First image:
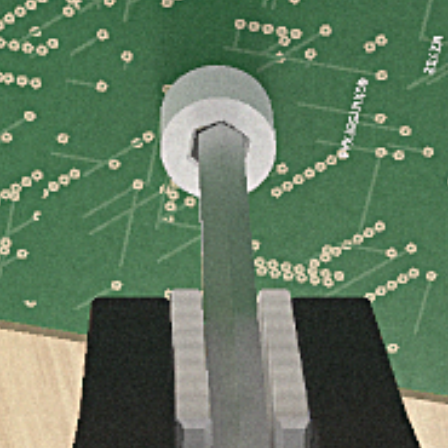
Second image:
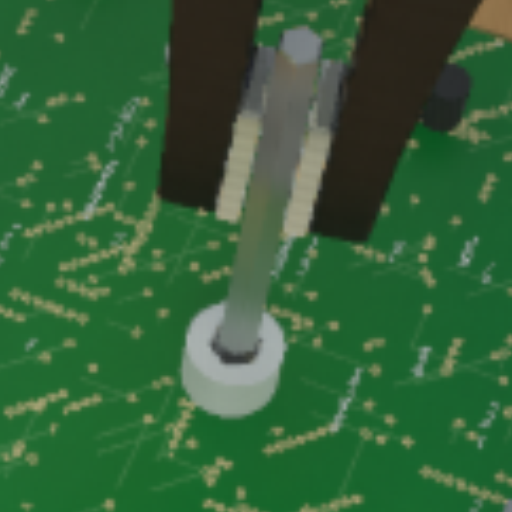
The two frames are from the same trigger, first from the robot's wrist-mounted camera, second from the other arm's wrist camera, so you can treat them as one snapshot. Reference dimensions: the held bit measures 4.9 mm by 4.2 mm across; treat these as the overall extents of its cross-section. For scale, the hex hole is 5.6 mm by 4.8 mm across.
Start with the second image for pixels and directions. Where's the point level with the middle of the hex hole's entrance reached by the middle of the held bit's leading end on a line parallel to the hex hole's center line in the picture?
(238, 338)

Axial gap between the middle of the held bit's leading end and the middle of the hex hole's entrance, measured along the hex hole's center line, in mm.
0.2 mm

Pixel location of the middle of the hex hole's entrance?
(235, 343)

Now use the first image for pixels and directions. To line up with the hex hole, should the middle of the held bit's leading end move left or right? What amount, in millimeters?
left, 0.2 mm

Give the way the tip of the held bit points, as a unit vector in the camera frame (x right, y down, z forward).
[0.02, -0.34, 0.94]

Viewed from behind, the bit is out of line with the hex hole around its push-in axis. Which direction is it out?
Counterclockwise

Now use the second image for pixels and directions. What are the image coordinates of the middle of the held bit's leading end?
(238, 338)

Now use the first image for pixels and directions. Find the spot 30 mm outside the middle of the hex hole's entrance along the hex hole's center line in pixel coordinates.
(229, 334)

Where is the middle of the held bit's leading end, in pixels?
(220, 143)

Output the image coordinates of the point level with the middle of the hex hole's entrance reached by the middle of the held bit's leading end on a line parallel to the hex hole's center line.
(220, 143)

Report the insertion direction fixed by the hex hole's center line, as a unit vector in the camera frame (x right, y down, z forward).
[0.02, -0.34, 0.94]

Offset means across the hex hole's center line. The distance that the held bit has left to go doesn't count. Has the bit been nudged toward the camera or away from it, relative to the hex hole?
Toward it

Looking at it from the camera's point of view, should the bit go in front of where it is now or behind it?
behind

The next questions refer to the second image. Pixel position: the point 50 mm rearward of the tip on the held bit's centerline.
(295, 67)

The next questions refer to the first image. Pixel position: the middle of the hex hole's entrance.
(218, 149)

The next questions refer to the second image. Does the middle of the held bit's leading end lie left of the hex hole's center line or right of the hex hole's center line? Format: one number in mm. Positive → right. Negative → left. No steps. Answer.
0.2
